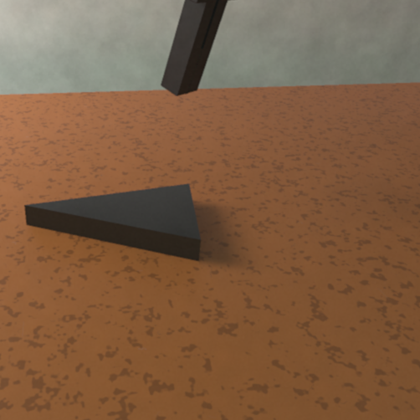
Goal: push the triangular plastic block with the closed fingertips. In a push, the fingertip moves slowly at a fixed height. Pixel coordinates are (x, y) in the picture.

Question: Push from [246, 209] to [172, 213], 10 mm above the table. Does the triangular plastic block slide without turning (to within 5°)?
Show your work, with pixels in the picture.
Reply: In the picture, it goes mostly left.
The center of mass is at [137, 217].
The push's line passes through the center of mass.
Pushing left, through the center of mass, slides it with almost no turn.
Answer: Yes
